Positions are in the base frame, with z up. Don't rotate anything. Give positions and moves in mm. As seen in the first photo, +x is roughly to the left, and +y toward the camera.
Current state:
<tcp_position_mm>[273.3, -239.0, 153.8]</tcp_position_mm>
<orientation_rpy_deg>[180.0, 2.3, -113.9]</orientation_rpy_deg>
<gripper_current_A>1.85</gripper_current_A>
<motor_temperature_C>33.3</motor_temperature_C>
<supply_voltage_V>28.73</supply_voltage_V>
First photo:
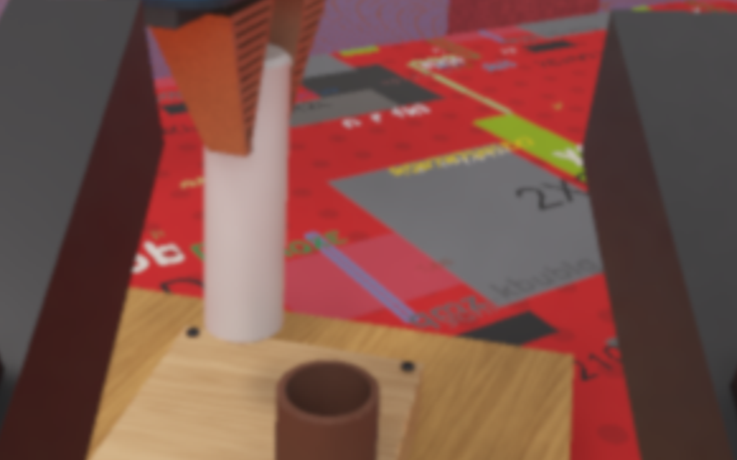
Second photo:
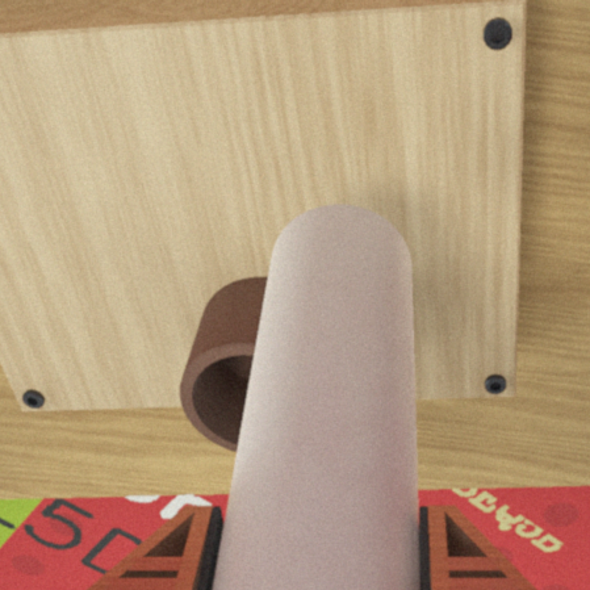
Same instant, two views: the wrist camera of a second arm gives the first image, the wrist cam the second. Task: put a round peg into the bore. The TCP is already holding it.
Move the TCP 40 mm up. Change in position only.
[0.0, 0.0, 40.0]
